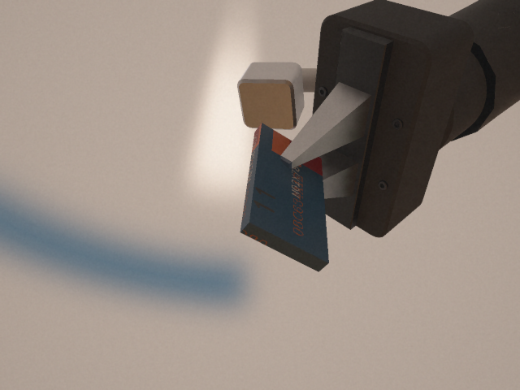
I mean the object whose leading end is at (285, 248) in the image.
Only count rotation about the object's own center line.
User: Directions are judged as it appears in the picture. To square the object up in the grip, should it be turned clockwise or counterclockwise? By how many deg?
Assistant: Counterclockwise, 32°
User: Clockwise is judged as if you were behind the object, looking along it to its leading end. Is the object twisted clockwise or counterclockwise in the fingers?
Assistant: Counterclockwise
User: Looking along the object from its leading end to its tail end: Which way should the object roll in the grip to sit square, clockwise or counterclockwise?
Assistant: Counterclockwise
